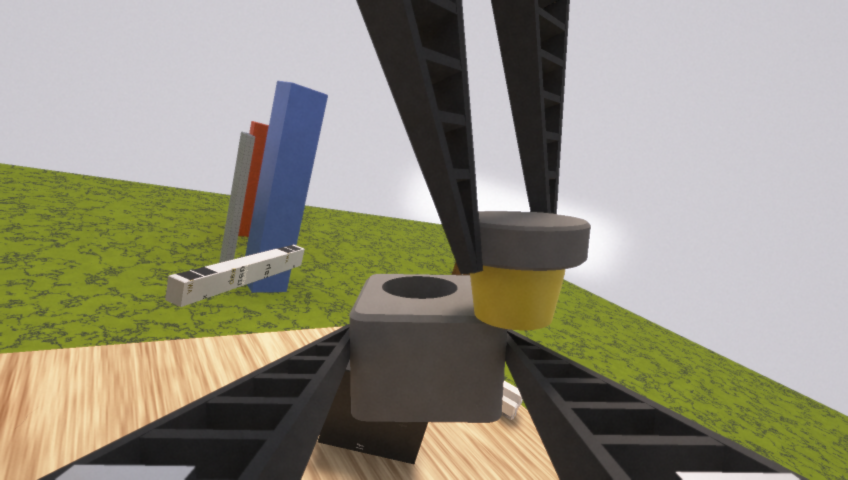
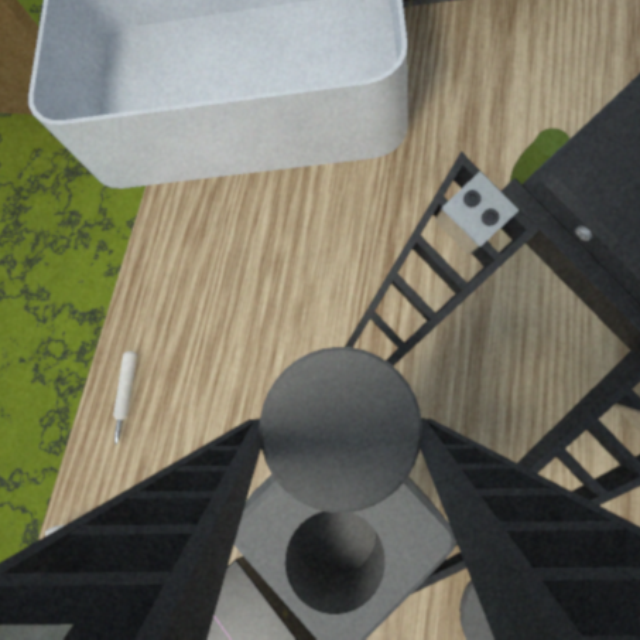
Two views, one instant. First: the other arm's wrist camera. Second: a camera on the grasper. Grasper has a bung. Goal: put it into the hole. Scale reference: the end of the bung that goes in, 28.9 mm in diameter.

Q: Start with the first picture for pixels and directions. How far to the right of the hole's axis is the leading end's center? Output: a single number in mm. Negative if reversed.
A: +33
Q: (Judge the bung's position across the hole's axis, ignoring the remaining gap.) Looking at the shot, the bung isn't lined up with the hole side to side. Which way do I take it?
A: Left
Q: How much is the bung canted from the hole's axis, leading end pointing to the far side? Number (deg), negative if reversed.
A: 0
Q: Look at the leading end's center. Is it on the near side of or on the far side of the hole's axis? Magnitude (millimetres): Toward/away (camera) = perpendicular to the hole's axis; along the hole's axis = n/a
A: near side, 26 mm
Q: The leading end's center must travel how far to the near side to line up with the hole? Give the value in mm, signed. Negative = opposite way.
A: -26
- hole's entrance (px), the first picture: [419, 286]
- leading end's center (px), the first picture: [512, 314]
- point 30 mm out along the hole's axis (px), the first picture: [421, 209]
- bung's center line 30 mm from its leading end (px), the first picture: [518, 221]
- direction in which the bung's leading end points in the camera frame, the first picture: [-0.02, 0.98, 0.19]
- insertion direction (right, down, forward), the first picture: [-0.02, 0.98, 0.19]
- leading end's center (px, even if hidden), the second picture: [338, 417]
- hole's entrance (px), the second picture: [335, 561]
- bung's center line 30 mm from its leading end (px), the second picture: [340, 428]
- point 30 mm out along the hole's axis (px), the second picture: [336, 605]
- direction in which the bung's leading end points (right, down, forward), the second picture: [-0.02, 0.11, 0.99]
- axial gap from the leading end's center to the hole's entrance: 0 mm
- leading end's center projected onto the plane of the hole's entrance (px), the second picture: [338, 417]
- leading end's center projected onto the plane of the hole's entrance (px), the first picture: [512, 315]
